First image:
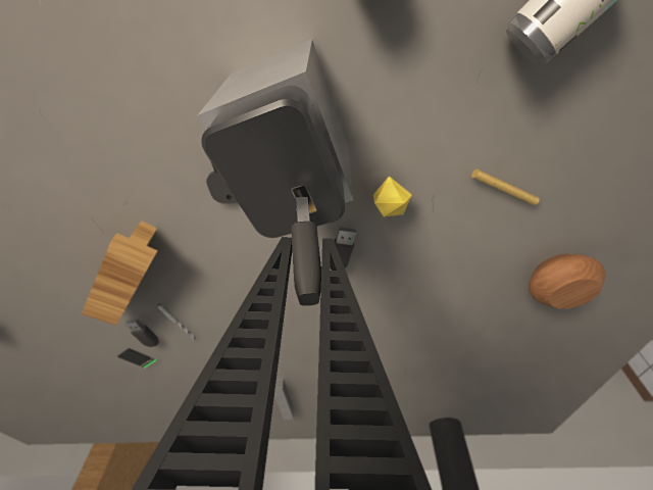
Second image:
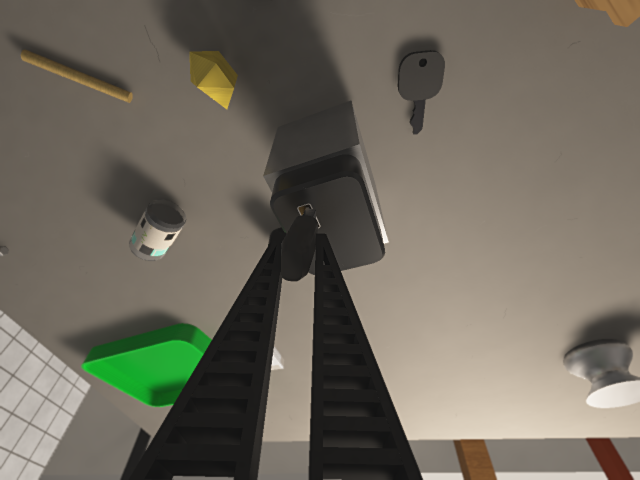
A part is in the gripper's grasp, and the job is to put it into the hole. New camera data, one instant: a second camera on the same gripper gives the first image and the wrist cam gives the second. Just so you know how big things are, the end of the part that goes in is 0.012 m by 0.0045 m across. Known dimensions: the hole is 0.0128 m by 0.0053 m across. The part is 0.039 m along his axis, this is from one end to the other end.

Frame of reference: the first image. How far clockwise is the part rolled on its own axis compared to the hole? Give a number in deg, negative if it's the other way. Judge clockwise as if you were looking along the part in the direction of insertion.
22
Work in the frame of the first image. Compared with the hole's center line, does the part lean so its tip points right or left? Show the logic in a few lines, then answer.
Tip at (302, 206)
30 mm back along its center line: (307, 275)
If it were straight, that would be at (296, 260)
The difference has a component of 13.0 px right
At about 3.01 px/mm, that's 13.0 / 3.01 = 4.3 mm
Its tail end leans asin(4.3 / 30) = 8° that way, so its tip points left
Final answer: Left
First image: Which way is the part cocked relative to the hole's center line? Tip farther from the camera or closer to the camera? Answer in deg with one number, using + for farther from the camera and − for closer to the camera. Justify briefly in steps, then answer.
Tip at (302, 206)
30 mm back along its center line: (307, 275)
If it were straight, that would be at (296, 260)
The difference has a component of 16.8 px farther from the camera
At about 2.08 px/mm, that's 16.8 / 2.08 = 8.1 mm
Its tail end leans asin(8.1 / 30) = 16° that way, so its tip points closer to the camera
Final answer: -16
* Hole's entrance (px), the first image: (304, 200)
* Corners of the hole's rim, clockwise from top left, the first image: (291, 189), (304, 185), (316, 210), (304, 214)
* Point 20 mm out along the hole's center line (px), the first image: (301, 232)
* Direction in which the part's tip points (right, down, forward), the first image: [-0.10, -0.85, 0.51]
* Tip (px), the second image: (310, 222)
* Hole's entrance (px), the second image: (309, 217)
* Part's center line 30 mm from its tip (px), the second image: (296, 253)
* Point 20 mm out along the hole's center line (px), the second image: (306, 248)
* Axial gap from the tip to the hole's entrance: 3.9 mm
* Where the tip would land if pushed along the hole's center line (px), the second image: (310, 216)
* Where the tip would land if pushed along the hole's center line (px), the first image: (302, 200)
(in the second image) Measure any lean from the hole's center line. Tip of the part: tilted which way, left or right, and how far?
7° to the right
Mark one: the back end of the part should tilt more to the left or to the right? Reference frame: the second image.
right
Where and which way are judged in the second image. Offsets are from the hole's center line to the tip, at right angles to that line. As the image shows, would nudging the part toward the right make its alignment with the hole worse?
Yes
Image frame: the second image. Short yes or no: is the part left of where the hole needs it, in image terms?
No
